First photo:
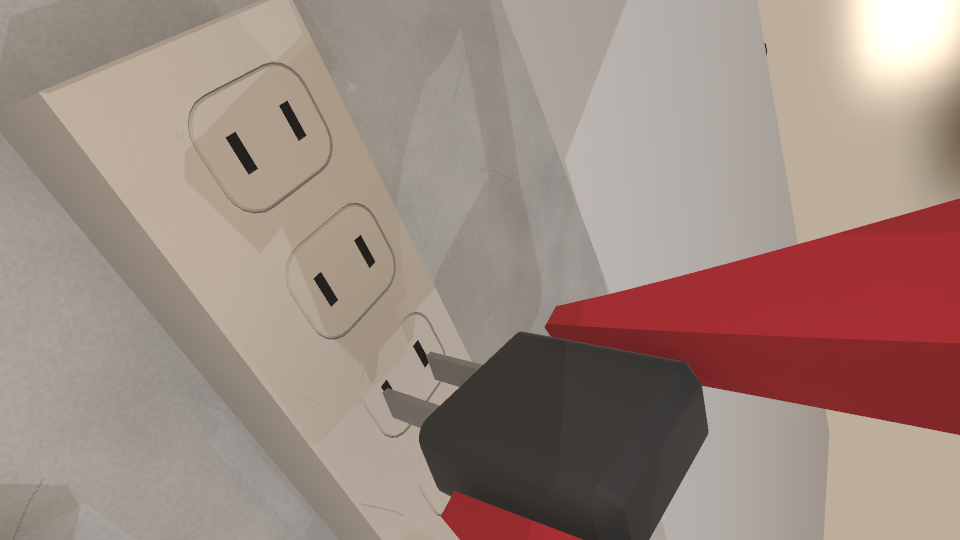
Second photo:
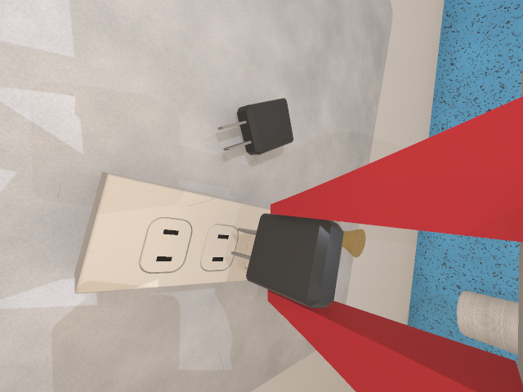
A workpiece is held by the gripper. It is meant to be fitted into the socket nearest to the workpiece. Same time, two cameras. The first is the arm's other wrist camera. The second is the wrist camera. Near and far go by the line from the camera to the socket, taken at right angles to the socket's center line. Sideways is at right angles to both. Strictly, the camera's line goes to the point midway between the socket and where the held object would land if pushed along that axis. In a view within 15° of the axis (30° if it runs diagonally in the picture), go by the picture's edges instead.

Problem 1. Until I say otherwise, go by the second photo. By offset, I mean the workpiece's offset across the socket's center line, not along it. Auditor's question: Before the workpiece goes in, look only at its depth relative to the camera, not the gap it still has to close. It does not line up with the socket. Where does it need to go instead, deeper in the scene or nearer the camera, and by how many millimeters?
Nearer the camera, 2.4 mm

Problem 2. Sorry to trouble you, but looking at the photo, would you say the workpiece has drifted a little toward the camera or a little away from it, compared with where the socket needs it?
away

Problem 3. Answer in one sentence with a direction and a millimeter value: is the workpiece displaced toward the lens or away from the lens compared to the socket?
It is displaced 2.4 mm away from the lens.

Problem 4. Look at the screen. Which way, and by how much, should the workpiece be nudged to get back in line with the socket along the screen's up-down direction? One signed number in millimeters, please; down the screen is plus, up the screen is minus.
+7.4 mm

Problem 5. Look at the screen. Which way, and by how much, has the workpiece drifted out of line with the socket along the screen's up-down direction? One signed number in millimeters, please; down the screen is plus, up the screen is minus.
-7.4 mm

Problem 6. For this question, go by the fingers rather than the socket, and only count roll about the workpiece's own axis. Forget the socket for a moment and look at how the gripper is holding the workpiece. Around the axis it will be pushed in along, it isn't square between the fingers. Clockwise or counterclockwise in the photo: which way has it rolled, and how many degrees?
clockwise, 18 degrees

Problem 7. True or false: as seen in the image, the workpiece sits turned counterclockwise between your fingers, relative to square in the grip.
False

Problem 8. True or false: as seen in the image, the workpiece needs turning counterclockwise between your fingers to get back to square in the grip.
True

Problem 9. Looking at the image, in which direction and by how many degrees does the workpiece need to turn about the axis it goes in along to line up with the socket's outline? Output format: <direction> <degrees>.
counterclockwise 8

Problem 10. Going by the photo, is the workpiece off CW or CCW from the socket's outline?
It's off 8° CW.

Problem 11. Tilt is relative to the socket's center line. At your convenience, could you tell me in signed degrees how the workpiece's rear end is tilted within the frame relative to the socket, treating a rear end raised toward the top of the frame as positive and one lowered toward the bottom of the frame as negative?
+7°

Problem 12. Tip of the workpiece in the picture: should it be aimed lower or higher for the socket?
higher

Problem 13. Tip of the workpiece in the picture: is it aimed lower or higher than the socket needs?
lower
